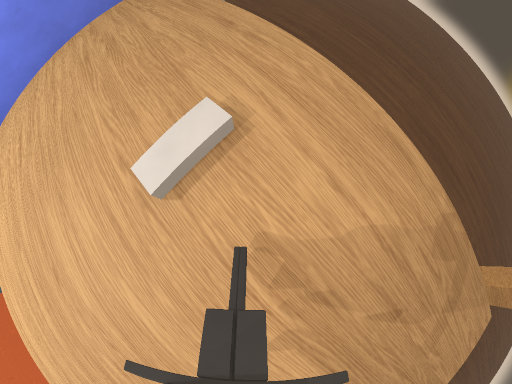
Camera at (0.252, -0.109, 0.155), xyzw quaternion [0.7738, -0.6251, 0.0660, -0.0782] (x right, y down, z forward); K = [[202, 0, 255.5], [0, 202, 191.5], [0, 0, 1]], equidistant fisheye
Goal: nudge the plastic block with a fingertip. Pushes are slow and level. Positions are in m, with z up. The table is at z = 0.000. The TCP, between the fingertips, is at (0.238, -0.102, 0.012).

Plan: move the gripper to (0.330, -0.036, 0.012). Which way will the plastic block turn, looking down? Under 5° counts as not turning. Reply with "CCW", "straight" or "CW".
CCW
